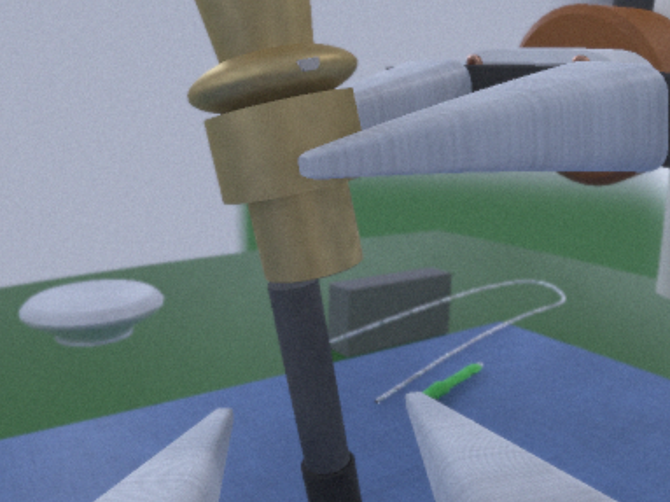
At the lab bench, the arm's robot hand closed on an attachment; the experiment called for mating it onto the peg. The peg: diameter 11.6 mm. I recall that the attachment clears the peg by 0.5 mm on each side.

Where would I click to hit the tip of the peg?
[292, 280]
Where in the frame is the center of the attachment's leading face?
[314, 267]
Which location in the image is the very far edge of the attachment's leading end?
[311, 257]
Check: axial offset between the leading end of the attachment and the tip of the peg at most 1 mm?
no
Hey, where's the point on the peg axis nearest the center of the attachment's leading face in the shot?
[286, 248]
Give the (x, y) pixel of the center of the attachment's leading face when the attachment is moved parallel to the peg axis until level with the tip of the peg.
[320, 304]
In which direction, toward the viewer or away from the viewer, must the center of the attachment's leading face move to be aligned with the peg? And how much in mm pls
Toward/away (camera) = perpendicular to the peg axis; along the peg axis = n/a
18 mm away
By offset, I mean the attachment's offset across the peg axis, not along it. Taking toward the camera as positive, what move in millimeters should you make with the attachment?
-18 mm
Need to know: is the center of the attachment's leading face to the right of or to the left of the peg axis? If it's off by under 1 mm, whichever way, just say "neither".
right
